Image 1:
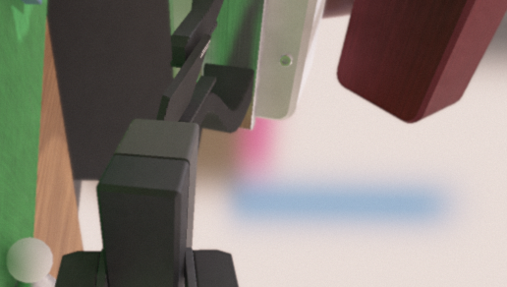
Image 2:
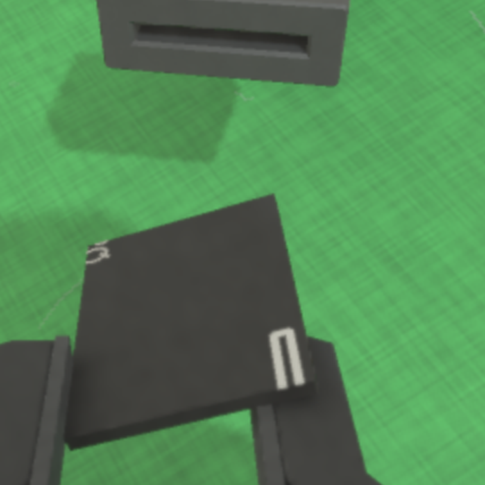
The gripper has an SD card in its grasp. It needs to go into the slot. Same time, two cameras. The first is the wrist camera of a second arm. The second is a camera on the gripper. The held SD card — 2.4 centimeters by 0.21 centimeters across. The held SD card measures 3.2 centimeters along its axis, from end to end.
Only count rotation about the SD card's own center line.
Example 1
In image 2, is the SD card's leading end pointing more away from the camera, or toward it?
away
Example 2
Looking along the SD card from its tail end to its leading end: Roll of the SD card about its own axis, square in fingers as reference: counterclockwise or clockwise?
counterclockwise
